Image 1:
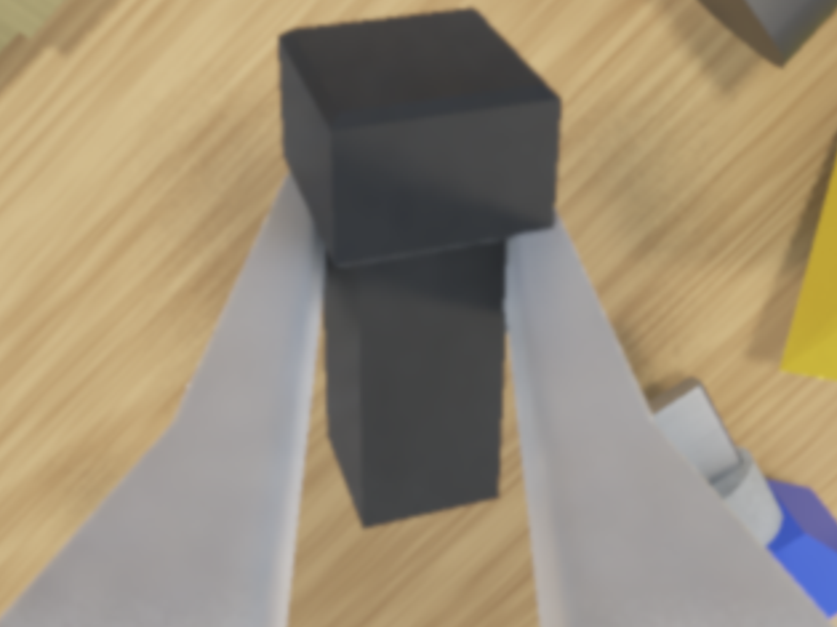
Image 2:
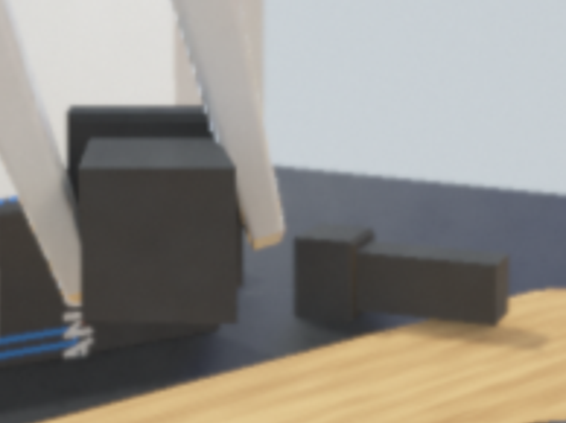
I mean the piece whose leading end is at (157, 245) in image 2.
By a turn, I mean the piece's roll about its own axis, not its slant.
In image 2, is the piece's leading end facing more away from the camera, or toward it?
Toward
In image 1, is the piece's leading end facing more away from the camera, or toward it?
Away
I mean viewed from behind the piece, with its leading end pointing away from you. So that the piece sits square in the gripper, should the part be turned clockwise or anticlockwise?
Clockwise
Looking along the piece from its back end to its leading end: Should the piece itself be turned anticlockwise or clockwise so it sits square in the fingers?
Clockwise
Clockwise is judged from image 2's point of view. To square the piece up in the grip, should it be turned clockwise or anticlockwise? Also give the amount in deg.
18° anticlockwise
